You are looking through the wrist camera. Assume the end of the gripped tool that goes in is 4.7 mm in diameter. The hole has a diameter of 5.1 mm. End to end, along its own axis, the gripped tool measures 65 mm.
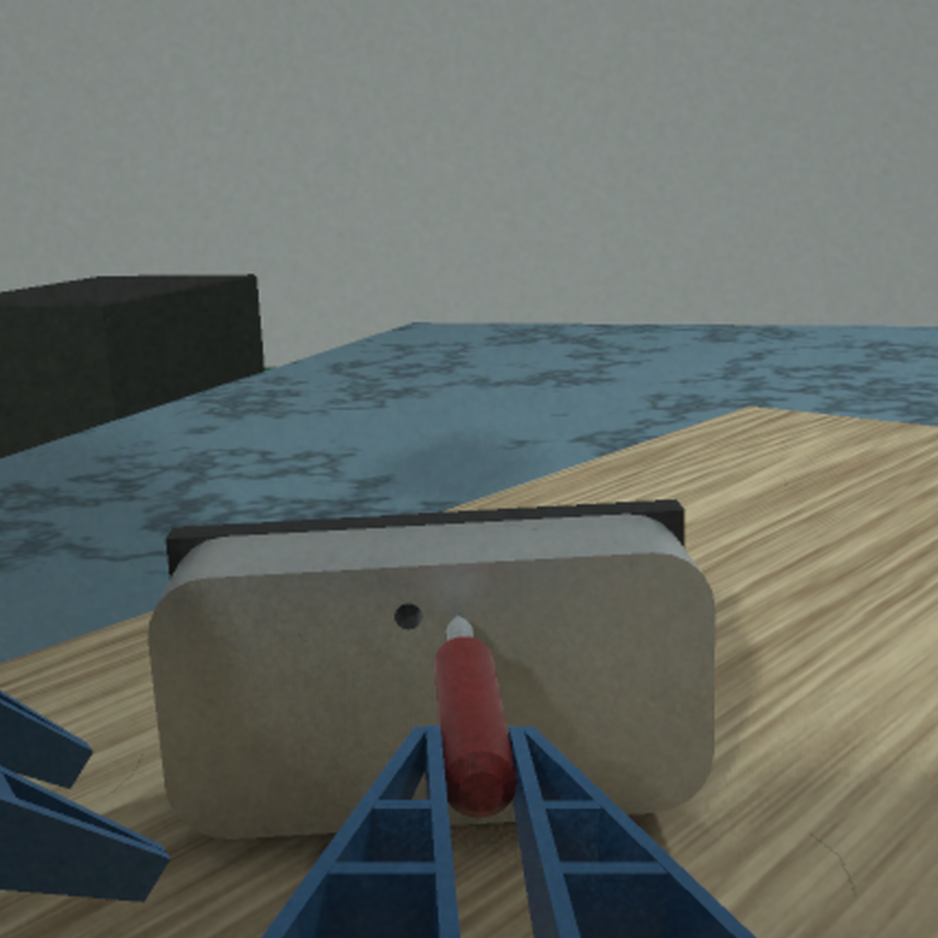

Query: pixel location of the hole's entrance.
(408, 616)
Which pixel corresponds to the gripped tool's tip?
(457, 616)
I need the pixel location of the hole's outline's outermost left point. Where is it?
(394, 617)
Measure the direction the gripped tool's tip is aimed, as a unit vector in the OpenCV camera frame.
[-0.04, -0.26, 0.97]
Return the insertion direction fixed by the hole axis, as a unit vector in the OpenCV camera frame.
[-0.04, -0.26, 0.97]
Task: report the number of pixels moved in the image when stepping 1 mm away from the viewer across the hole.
5.1
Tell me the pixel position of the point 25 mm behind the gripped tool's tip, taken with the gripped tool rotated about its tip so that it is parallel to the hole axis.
(464, 671)
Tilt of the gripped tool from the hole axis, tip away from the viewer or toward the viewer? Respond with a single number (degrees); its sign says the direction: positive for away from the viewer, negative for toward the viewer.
0
